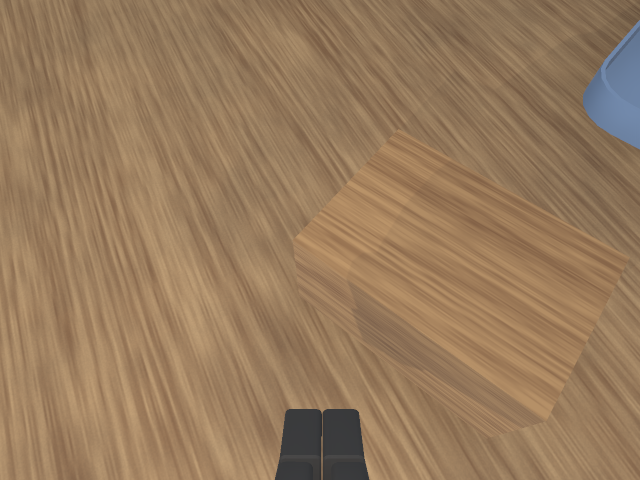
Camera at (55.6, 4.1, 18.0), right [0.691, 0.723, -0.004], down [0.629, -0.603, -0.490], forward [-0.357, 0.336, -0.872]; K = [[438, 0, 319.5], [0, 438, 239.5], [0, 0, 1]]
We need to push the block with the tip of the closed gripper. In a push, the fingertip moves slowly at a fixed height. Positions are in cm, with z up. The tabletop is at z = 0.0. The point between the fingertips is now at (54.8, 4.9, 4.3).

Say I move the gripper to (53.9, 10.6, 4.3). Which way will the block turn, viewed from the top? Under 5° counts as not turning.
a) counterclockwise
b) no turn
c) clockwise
b

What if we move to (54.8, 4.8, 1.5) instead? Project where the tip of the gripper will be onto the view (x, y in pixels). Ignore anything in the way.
(319, 452)

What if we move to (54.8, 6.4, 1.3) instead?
(352, 418)

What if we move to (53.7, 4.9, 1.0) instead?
(300, 426)

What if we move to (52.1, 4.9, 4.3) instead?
(260, 372)

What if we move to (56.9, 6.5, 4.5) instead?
(415, 458)
